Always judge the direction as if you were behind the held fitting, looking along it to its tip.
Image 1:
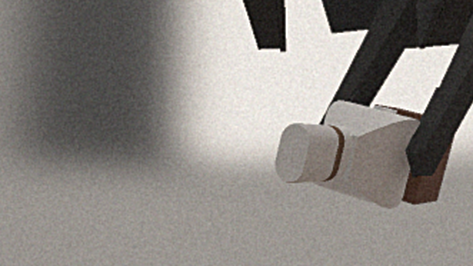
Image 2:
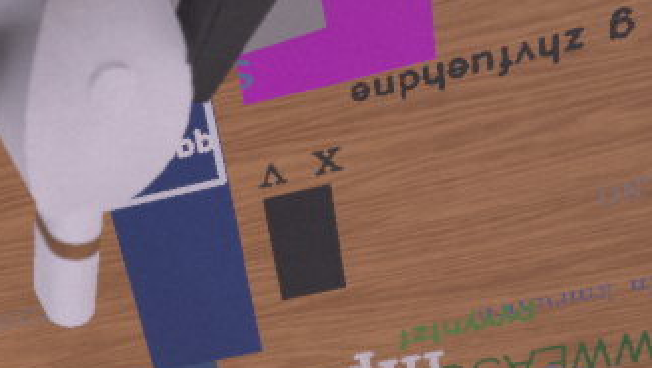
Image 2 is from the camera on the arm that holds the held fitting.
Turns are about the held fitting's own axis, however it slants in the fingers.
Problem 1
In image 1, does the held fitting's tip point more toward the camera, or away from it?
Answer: Toward

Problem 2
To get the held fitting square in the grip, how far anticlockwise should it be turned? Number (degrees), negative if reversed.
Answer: -15
